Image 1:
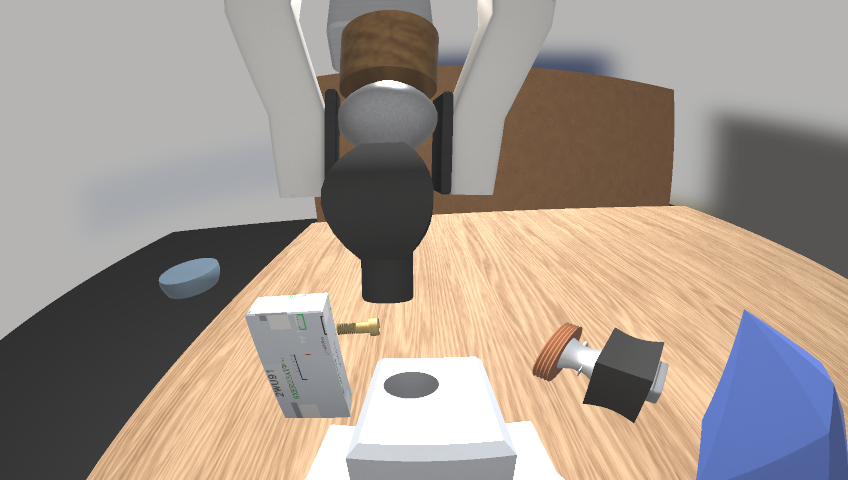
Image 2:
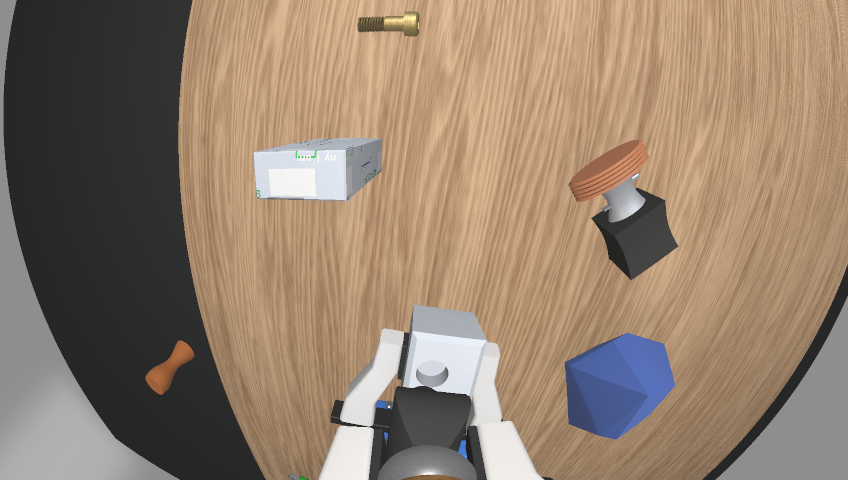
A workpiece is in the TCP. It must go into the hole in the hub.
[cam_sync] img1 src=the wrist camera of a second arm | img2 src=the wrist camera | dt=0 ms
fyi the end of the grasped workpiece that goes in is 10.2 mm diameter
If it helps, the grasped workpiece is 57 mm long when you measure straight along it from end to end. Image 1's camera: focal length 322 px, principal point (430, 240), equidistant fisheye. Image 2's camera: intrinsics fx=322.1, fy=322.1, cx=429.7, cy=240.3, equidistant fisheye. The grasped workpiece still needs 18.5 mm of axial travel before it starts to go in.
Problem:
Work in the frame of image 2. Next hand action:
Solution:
Tilt the workpiece's rear end 4° away from the camera, pivoting on its leading end. Move the workpiece 3.7 mm right and 2.2 mm away from the camera. Then guide it straight in.

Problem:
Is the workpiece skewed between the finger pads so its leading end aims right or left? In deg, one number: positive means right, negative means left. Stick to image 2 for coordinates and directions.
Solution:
-1

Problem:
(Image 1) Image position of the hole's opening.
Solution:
(411, 384)

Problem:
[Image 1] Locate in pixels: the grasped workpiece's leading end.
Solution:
(387, 298)

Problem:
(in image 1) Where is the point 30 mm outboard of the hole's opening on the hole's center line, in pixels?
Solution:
(406, 241)

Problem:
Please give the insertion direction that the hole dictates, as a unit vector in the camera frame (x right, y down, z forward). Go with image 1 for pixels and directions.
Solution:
[0.02, 1.00, 0.07]

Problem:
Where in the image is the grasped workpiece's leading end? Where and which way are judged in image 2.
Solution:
(422, 399)

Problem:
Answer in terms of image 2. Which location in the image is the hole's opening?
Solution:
(432, 374)

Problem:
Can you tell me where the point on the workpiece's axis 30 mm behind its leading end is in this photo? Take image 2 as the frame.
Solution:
(426, 465)

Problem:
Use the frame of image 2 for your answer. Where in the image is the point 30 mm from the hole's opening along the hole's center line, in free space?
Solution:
(436, 427)

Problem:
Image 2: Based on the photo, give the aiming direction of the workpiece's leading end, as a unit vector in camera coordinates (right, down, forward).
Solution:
[-0.05, -0.07, 1.00]

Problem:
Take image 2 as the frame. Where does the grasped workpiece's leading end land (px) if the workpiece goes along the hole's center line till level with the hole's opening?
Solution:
(421, 369)

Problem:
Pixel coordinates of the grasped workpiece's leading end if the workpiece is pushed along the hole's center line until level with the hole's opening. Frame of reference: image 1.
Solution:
(392, 380)

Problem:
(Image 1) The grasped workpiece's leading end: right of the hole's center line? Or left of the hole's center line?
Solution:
left
